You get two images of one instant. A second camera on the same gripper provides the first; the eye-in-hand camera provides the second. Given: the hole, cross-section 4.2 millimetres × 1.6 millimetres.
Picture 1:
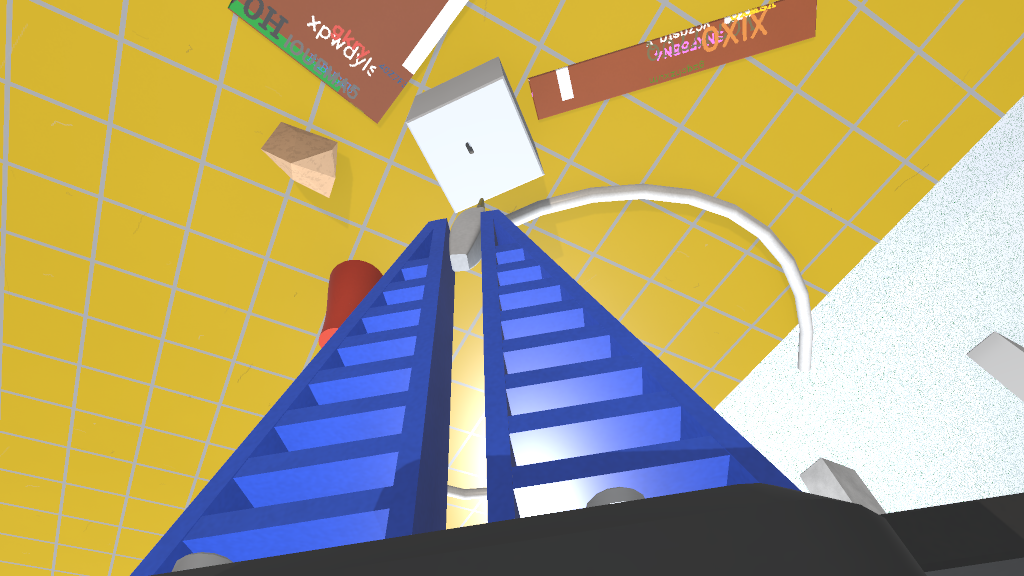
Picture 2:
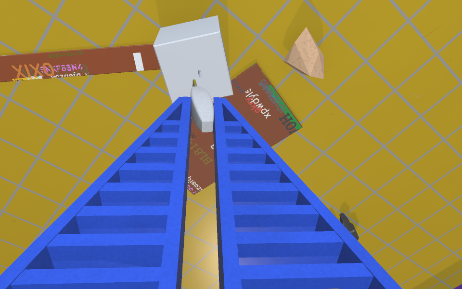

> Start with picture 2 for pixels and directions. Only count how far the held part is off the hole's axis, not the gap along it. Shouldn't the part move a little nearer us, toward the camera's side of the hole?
No

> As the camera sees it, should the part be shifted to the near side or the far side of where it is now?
the far side

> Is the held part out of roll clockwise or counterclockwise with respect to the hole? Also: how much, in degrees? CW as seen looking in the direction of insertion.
Clockwise, 17°

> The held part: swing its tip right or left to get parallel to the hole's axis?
Right

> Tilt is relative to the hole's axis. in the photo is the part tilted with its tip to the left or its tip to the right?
left

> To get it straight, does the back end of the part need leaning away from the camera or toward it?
Toward the camera

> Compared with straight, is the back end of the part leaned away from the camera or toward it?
Away from the camera

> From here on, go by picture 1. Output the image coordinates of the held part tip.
[482, 203]

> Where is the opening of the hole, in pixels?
[469, 148]

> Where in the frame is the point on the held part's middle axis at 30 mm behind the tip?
[464, 251]

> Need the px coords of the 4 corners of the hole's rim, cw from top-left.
[464, 143], [469, 141], [474, 152], [470, 154]

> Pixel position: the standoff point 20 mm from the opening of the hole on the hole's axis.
[469, 169]

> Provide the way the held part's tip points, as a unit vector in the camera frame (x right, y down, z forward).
[0.10, -0.52, 0.85]

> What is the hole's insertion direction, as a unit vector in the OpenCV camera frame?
[-0.07, -0.54, 0.84]

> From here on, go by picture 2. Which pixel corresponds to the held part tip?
[193, 82]

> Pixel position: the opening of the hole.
[199, 73]

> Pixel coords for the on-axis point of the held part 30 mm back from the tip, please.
[204, 118]

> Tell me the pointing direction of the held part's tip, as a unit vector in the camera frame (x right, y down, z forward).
[-0.22, -0.58, 0.78]

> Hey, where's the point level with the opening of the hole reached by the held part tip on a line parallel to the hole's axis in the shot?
[195, 60]

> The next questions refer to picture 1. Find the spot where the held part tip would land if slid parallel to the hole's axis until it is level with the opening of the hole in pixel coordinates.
[480, 167]
